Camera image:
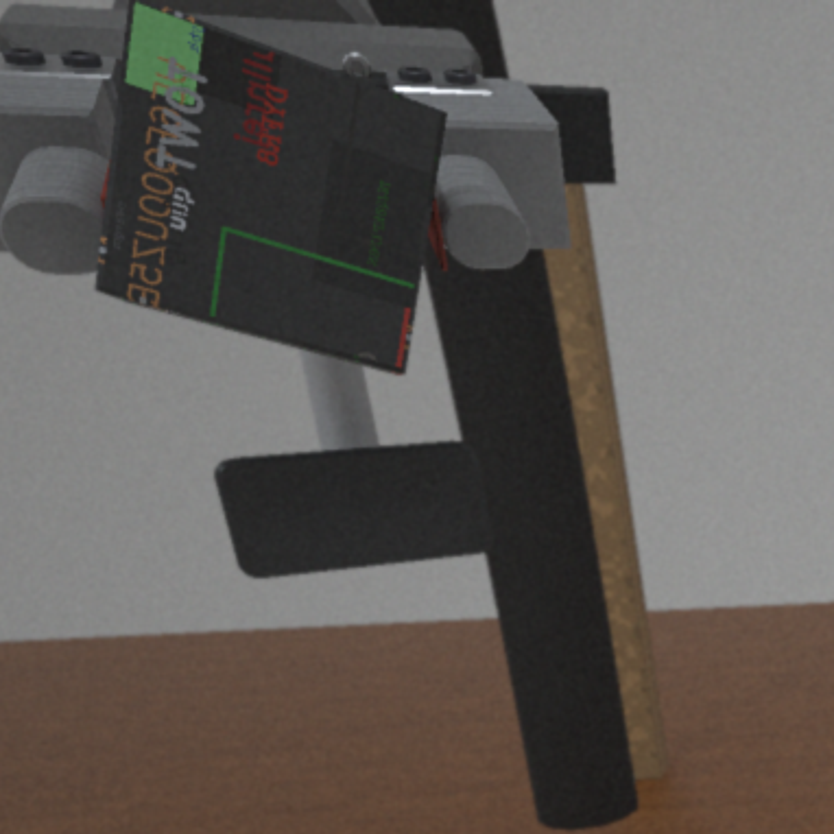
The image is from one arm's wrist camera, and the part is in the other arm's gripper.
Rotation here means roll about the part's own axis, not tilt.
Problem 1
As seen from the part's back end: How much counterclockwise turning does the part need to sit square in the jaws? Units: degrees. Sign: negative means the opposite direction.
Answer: -19
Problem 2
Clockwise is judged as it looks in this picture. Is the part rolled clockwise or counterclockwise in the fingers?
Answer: Clockwise
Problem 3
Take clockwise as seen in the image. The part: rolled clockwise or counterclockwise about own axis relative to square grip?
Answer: Clockwise
